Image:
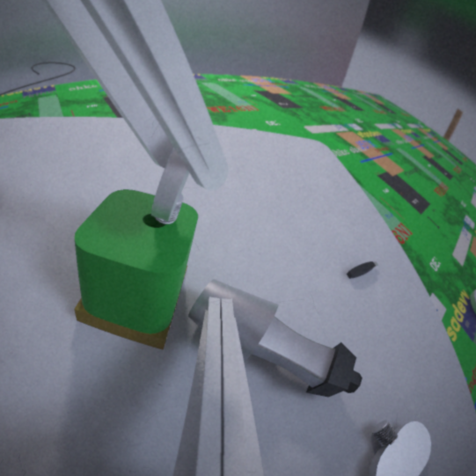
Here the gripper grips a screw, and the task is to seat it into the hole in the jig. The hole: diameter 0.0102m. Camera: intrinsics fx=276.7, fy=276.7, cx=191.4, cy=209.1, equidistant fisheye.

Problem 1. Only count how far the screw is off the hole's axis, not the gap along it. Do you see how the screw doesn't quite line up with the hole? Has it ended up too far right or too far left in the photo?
It's ended up too far right.
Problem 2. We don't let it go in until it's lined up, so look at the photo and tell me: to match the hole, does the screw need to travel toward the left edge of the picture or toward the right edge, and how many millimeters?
Toward the left edge, 3.9 mm
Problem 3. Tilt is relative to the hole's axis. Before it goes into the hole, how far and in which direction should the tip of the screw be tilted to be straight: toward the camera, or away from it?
12° toward the camera
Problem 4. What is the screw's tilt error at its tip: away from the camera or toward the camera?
The tip is off by 12° away from the camera.
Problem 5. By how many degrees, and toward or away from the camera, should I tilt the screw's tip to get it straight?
12 degrees, toward the camera.
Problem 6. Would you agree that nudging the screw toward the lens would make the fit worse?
No
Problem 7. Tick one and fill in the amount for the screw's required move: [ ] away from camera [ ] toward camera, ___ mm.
Toward camera, 2.8 mm
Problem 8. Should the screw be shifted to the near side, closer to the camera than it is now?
Yes
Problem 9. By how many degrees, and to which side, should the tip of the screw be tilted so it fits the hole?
7° to the right
